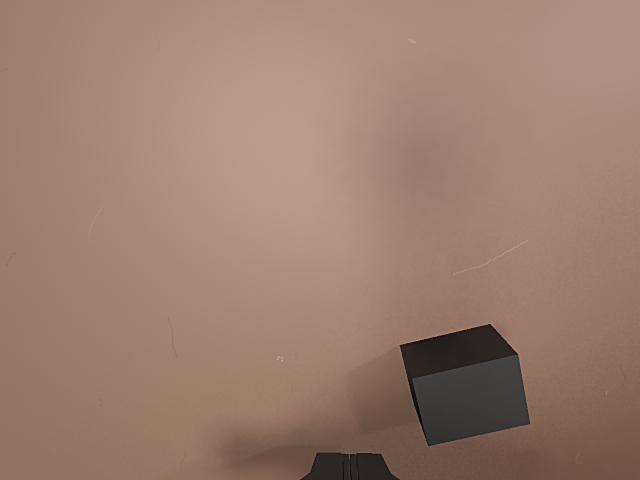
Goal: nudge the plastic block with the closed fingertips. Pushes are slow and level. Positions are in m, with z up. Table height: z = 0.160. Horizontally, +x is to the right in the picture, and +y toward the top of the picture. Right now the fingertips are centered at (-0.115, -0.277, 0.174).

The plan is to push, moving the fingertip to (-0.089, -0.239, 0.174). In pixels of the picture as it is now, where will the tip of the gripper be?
(434, 360)

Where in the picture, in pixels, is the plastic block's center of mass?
(460, 382)

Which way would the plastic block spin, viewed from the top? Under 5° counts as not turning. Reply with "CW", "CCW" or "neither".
CW

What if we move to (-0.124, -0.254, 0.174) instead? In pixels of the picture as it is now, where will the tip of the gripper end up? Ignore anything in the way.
(322, 403)

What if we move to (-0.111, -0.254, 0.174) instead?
(361, 403)
